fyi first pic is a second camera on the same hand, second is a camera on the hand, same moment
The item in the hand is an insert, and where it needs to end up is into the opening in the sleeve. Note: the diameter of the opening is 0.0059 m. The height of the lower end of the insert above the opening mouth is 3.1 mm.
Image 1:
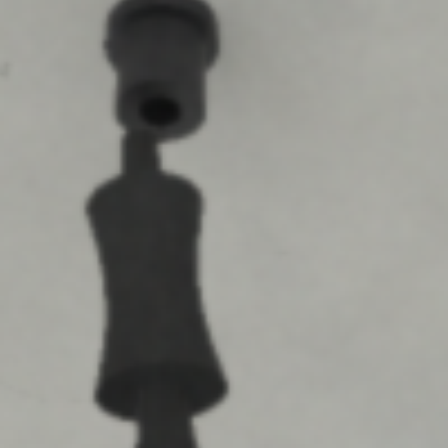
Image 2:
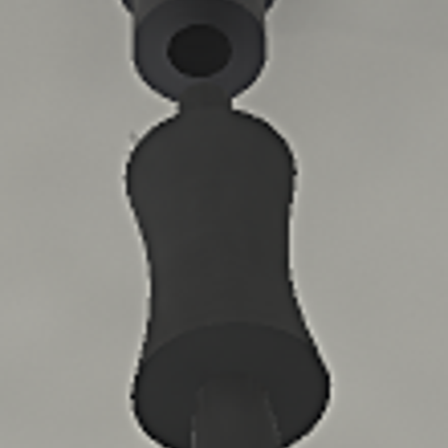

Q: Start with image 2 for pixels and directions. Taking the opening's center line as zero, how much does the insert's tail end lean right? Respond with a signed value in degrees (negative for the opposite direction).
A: +2
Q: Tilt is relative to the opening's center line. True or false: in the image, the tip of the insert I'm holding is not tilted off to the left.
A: False
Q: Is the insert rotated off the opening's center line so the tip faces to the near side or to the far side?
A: Far side
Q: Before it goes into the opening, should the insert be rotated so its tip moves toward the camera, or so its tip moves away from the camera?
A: It should be rotated so its tip moves toward the camera.
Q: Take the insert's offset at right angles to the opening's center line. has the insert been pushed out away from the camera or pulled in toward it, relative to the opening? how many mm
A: pushed out away from the camera, 4 mm
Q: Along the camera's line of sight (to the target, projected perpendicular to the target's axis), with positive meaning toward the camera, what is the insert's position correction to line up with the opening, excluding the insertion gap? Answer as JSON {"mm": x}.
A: {"mm": 4}
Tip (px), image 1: (139, 141)
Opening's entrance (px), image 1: (160, 112)
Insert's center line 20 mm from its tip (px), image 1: (149, 264)
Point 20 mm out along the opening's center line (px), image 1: (158, 234)
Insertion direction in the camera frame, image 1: [0.00, -0.69, 0.72]
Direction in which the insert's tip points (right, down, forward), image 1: [-0.09, -0.68, 0.73]
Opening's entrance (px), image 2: (199, 51)
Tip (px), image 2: (203, 104)
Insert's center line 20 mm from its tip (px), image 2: (216, 243)
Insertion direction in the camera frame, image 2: [-0.02, -0.79, 0.62]
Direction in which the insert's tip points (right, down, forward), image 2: [-0.06, -0.73, 0.68]
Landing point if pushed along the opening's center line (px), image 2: (203, 83)
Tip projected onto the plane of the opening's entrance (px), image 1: (139, 123)
